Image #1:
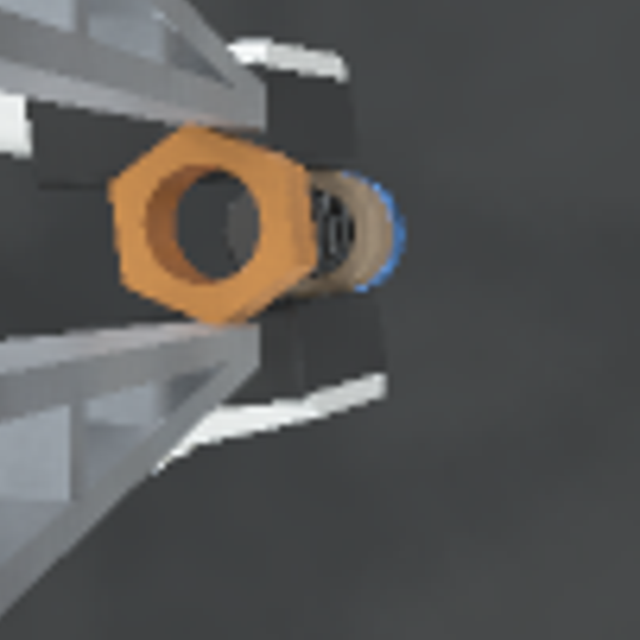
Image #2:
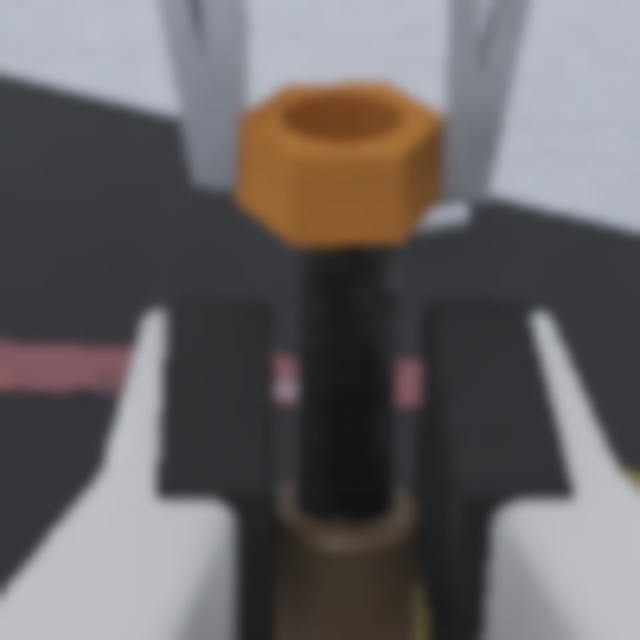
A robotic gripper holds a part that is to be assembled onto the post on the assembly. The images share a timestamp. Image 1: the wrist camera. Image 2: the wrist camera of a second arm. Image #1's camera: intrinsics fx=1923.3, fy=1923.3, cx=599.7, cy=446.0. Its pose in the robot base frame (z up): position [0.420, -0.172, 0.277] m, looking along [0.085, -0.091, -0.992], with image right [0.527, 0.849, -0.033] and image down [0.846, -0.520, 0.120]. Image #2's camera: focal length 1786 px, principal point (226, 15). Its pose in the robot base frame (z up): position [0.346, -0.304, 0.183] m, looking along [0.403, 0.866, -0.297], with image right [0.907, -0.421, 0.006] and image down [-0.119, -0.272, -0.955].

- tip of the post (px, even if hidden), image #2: (349, 218)
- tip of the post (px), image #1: (273, 231)
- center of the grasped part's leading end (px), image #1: (229, 225)
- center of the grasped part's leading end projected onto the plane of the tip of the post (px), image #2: (341, 233)
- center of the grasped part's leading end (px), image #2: (341, 204)
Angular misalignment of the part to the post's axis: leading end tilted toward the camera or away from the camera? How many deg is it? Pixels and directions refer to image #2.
7 degrees away
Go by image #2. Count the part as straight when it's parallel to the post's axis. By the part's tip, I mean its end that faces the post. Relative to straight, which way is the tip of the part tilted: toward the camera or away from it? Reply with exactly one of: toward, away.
away
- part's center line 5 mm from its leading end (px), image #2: (342, 140)
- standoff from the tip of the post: 2.2 mm
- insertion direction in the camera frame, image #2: [0.00, 0.97, 0.24]
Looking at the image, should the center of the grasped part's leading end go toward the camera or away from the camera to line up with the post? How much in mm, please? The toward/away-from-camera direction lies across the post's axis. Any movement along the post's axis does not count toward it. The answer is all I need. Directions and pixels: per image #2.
3.0 mm away
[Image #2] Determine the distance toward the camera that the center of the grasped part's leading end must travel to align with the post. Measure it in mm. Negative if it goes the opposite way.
-3.0
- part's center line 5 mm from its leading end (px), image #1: (210, 224)
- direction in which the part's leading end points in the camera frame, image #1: [0.10, -0.10, 0.99]
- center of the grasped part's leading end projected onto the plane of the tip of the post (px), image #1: (234, 225)
